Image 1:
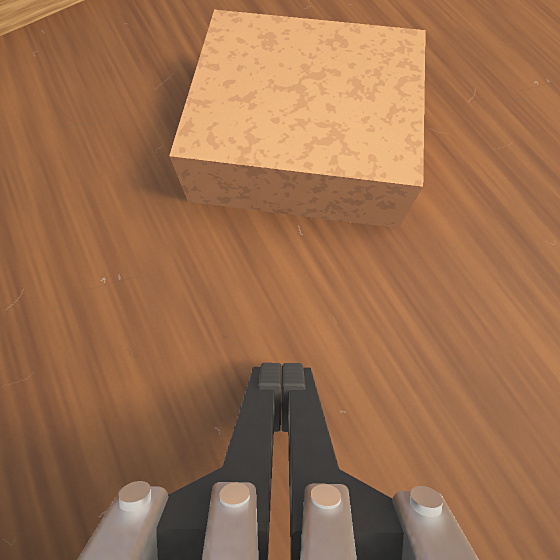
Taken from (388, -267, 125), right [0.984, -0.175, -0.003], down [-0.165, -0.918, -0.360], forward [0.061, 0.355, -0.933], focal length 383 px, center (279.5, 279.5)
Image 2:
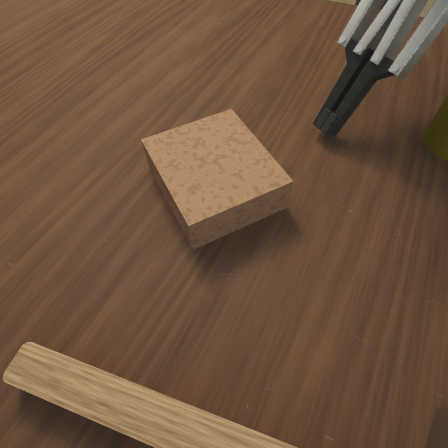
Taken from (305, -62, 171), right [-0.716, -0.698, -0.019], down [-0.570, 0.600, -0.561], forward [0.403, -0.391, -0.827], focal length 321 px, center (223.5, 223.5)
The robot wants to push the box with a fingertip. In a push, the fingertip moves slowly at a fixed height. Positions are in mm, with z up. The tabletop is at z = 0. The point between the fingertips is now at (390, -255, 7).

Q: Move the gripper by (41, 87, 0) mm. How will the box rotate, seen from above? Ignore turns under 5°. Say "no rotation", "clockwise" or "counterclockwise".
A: counterclockwise
